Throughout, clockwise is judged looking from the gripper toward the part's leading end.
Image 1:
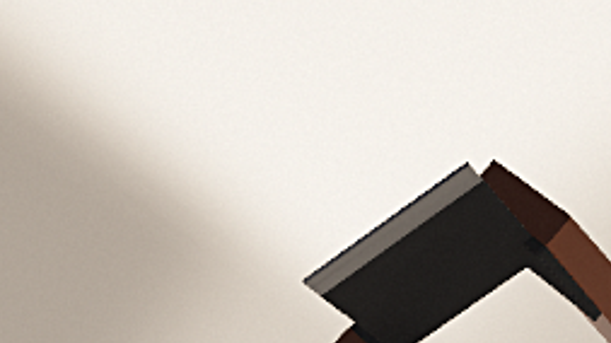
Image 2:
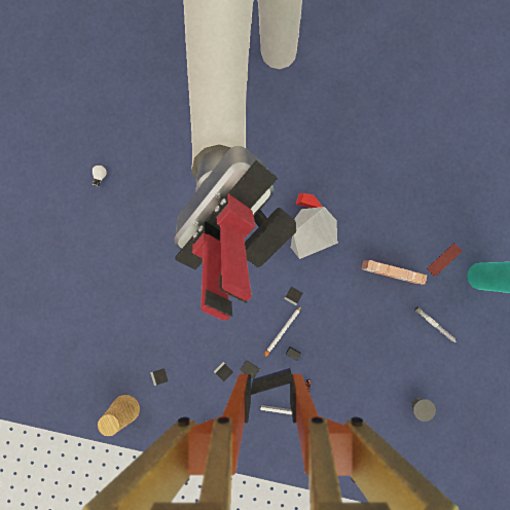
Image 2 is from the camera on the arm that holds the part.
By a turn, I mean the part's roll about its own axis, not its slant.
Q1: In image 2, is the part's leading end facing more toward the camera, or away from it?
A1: Away

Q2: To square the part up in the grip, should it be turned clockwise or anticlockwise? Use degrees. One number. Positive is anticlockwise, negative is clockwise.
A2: -17
